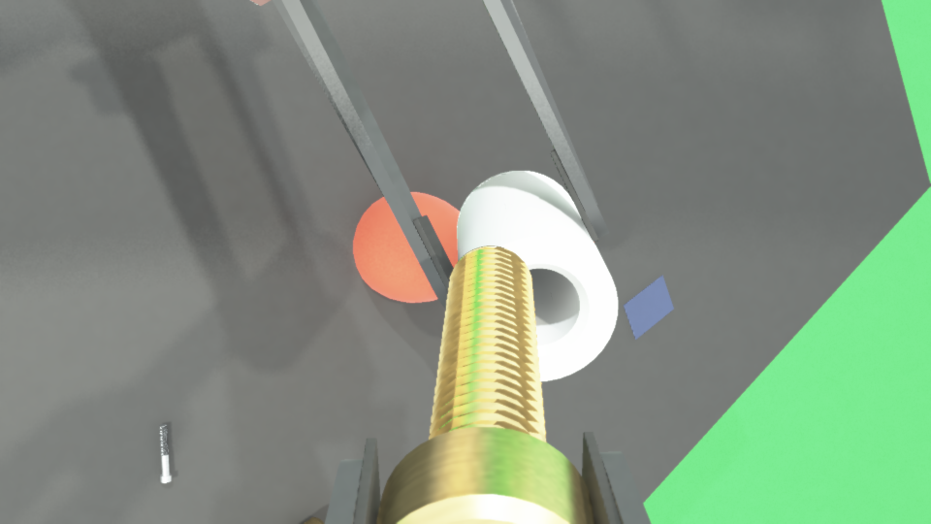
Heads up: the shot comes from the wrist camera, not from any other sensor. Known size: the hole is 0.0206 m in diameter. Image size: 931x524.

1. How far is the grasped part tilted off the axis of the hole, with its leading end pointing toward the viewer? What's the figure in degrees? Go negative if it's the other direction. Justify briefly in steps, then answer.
Leading end at (491, 282)
50 mm back along its center line: (488, 390)
If it were straight, that would be at (504, 381)
The difference has a component of 5.5 px away from the viewer
At about 4.83 px/mm, that's 5.5 / 4.83 = 1.1 mm
Its back end leans asin(1.1 / 50) = 1° that way, so its leading end points toward the viewer
Answer: 1
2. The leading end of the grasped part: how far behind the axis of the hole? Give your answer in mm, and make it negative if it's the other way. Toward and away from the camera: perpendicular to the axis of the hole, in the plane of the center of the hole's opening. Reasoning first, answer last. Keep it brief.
Leading end at (491, 282), hole at (539, 311)
Gap along the axis ≈ 0.8 mm
Pushed straight in, it lands at (490, 281)
Its miss has a component of 38.8 px toward the viewer
Scale that way ≈ 3.83 px/mm
Offset = 38.8 / 3.83 = 10.1 mm
Answer: -10.1
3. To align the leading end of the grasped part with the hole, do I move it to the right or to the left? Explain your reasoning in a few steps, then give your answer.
Leading end at (491, 282), hole at (539, 311)
Gap along the axis ≈ 0.8 mm
Pushed straight in, it lands at (490, 281)
Its miss has a component of 41.2 px to the left
Scale that way ≈ 4.15 px/mm
Offset = 41.2 / 4.15 = 9.9 mm
Answer: Right
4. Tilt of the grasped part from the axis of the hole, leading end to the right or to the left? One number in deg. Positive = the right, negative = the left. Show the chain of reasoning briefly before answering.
Leading end at (491, 282)
50 mm back along its center line: (488, 390)
If it were straight, that would be at (504, 381)
The difference has a component of 17.7 px to the left
At about 5.42 px/mm, that's 17.7 / 5.42 = 3.3 mm
Its back end leans asin(3.3 / 50) = 4° that way, so its leading end points to the right
Answer: 4
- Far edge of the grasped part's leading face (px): (498, 315)
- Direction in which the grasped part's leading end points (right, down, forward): [0.04, -0.38, 0.93]
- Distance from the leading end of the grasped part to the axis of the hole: 14.2 mm
